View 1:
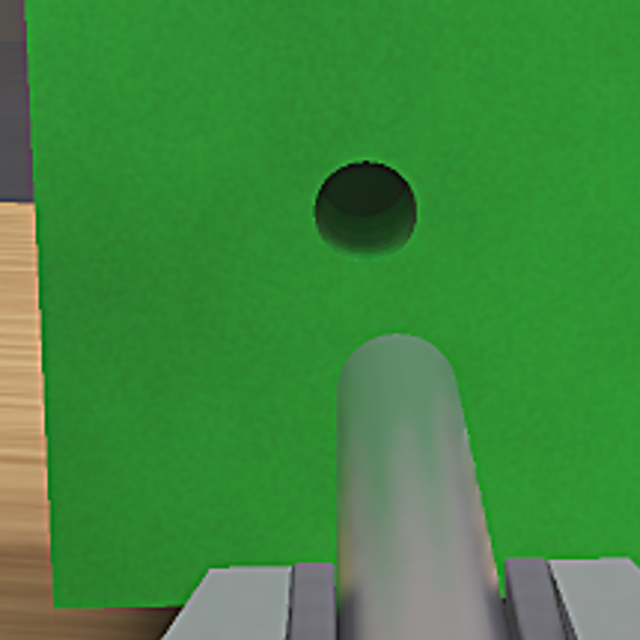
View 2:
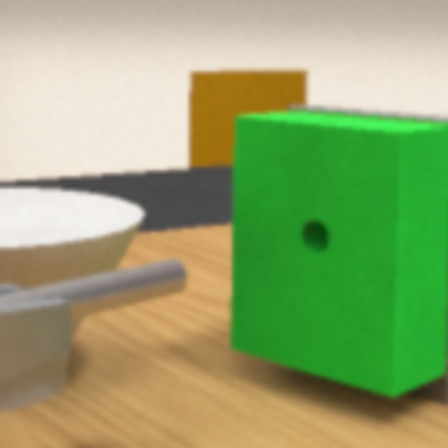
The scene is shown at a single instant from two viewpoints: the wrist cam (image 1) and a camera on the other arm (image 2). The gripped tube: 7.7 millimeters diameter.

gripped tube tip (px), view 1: (397, 393)
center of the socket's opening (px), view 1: (365, 212)
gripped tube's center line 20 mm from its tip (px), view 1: (407, 495)
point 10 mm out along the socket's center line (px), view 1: (367, 234)
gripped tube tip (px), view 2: (175, 276)
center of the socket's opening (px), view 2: (315, 237)
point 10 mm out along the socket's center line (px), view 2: (291, 242)
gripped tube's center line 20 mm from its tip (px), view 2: (107, 291)
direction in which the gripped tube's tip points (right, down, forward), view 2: [0.67, -0.02, 0.75]
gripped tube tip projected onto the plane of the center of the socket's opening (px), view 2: (319, 243)
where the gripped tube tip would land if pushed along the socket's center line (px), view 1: (379, 228)
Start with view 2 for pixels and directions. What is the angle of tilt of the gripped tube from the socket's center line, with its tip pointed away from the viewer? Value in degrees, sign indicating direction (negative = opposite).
0
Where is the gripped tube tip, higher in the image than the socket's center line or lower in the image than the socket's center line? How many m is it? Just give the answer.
lower, 0.0018 m
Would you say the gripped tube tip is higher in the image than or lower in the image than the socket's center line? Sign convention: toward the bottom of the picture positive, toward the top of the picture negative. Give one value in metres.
0.0018
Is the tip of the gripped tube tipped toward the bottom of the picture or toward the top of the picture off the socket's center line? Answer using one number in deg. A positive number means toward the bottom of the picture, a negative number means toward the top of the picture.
0
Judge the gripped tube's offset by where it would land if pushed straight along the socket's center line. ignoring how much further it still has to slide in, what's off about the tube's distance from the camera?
it's too close
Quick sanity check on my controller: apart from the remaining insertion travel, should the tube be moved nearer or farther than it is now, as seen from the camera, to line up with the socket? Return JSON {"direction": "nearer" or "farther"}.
{"direction": "farther"}
